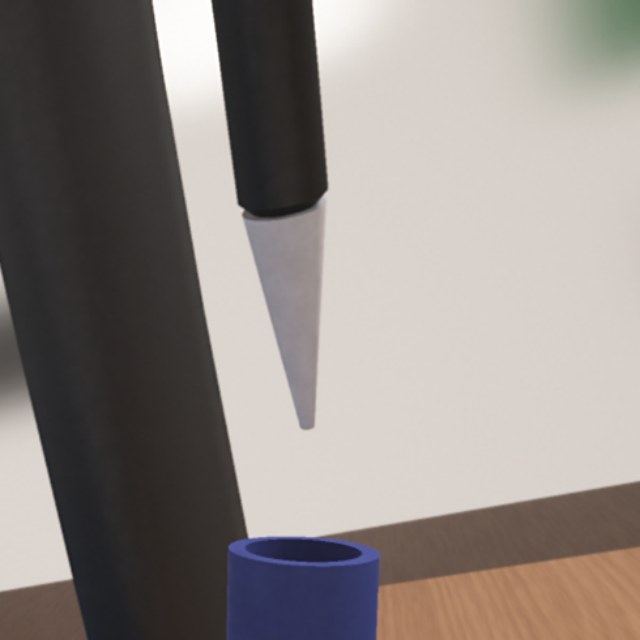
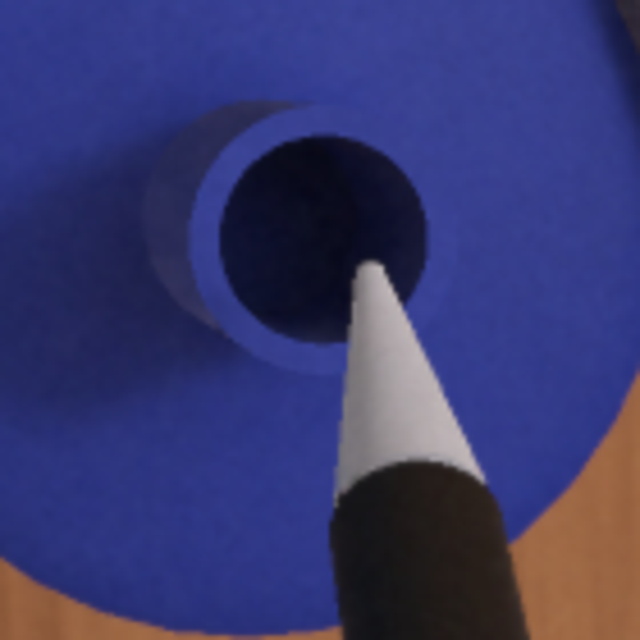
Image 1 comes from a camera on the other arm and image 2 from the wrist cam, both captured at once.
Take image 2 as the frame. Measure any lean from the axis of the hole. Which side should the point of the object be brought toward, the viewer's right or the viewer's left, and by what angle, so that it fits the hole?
The viewer's left, 4.3°
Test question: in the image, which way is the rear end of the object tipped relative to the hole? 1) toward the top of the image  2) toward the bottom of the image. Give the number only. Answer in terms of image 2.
2
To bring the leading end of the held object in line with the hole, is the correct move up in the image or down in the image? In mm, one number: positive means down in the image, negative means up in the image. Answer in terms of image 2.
-1
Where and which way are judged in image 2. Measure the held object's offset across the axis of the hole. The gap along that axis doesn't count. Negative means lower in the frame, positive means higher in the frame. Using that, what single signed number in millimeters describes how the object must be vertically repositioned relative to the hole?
+1 mm
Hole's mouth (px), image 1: [302, 549]
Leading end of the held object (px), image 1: [307, 426]
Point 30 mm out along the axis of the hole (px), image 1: [311, 233]
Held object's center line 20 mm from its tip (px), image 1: [284, 217]
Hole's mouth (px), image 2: [323, 239]
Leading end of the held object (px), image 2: [370, 274]
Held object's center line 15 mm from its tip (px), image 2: [400, 443]
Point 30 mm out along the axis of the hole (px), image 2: [442, 280]
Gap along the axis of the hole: 12 mm
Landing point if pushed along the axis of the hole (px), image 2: [327, 258]
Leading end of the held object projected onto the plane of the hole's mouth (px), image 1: [303, 552]
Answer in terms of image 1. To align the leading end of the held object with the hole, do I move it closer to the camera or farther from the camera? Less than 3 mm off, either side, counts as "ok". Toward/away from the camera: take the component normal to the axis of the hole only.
ok
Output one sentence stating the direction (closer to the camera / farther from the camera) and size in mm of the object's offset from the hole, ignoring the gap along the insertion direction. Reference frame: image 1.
The object is 1 mm closer to the camera.
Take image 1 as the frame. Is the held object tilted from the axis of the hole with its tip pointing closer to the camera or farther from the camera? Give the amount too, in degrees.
25.5° farther
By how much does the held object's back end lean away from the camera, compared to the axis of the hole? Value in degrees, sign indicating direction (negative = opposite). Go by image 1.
-25.5
